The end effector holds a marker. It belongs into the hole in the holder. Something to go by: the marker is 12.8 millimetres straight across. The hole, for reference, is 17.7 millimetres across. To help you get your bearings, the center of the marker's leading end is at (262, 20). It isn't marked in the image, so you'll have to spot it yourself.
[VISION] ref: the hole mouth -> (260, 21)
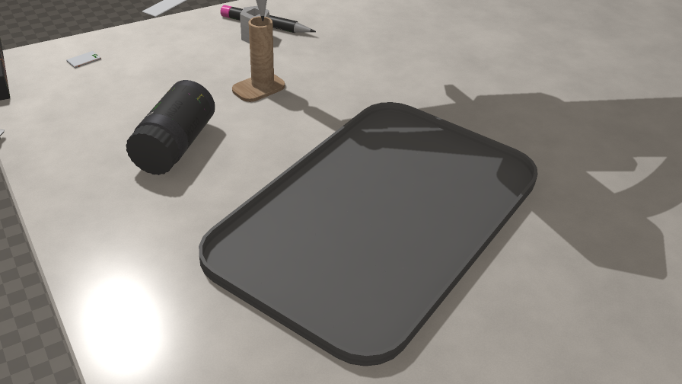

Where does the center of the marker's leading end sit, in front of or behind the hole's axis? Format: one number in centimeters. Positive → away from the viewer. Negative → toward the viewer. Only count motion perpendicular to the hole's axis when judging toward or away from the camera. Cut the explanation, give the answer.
0.09

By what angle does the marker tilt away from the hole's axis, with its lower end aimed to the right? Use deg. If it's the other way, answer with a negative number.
2

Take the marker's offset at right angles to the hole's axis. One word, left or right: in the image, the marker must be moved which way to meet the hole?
left

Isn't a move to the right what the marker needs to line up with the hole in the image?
No
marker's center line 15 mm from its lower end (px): (261, 5)
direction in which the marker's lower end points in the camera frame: [-0.01, 0.75, 0.66]

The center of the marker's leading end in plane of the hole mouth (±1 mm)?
yes
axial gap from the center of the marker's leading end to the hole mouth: 0.02 cm
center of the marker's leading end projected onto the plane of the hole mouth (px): (262, 21)
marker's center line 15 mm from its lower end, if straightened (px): (262, 5)
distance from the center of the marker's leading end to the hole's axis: 0.23 cm
